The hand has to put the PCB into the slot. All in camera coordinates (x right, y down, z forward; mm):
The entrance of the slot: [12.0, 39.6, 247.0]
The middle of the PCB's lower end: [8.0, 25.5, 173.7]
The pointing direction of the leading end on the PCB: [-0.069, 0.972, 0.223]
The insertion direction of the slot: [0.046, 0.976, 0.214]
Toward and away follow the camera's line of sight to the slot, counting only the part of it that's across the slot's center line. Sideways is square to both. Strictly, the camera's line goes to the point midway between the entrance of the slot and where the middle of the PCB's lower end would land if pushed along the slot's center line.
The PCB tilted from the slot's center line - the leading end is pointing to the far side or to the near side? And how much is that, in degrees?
0.3 degrees to the far side
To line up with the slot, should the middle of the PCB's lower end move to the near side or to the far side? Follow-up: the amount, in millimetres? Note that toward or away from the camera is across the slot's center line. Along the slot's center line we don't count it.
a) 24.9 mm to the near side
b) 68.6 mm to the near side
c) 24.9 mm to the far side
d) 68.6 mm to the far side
d
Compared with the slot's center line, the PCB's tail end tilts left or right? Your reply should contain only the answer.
Right
